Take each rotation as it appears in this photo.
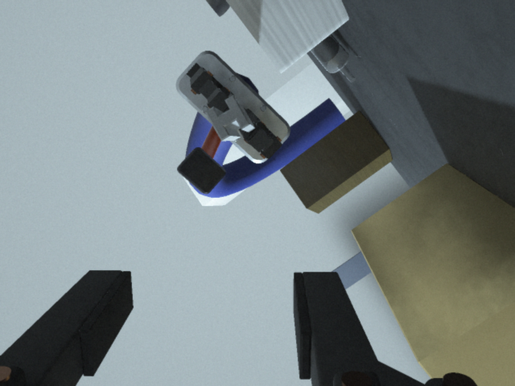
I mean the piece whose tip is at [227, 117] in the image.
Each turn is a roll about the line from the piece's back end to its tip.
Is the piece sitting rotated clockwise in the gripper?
yes

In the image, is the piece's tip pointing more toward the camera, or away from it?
toward
